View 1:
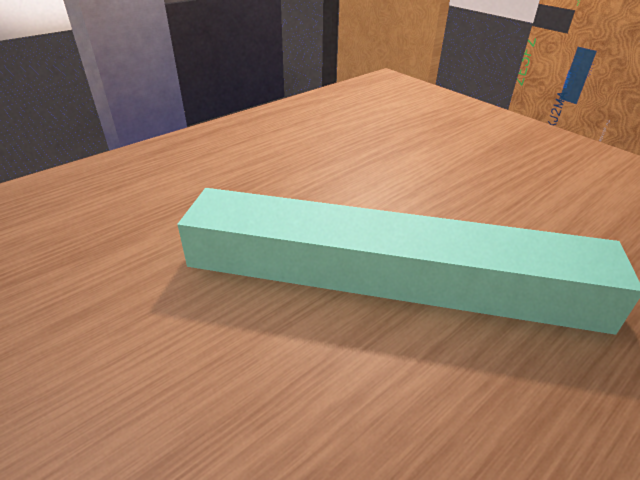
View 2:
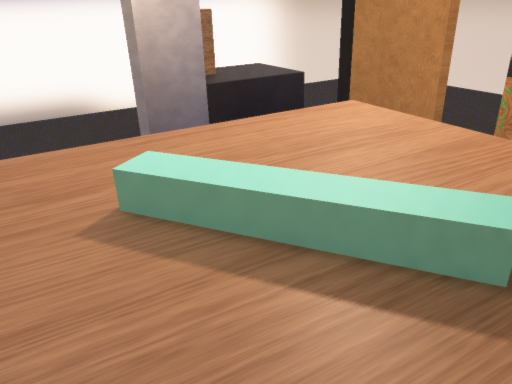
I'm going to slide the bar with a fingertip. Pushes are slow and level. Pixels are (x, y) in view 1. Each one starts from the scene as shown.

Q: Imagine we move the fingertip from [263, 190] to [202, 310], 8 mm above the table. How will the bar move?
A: It slides, and turns counterclockwise by about 40° (seen from above).

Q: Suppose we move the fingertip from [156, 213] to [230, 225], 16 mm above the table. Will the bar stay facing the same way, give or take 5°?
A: Yes

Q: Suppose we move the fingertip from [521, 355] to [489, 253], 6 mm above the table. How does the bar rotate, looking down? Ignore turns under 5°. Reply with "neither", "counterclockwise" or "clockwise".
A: counterclockwise
